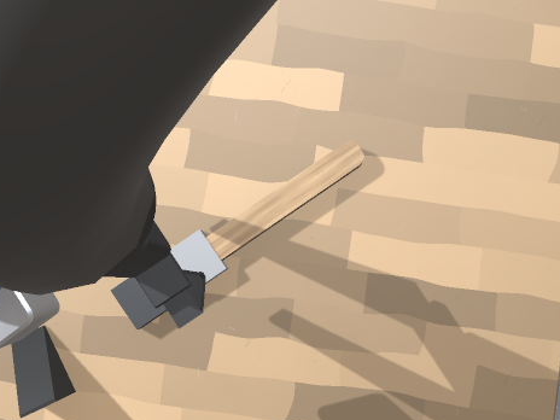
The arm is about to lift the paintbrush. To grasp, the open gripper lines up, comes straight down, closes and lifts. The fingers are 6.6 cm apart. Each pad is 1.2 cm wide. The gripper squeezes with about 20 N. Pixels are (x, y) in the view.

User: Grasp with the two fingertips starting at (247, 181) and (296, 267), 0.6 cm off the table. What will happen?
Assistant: It's held firmly, and lifts cleanly.
